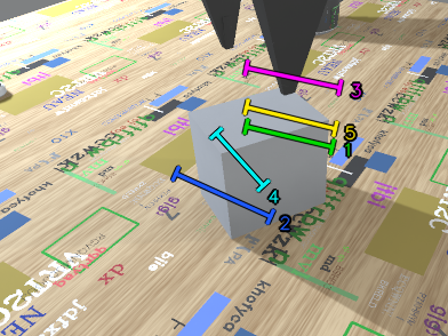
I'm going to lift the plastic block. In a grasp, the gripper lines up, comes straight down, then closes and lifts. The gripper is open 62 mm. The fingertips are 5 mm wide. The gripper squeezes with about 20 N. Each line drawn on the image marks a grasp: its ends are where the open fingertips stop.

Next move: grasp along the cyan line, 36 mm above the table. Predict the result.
It's held firmly, and lifts cleanly.
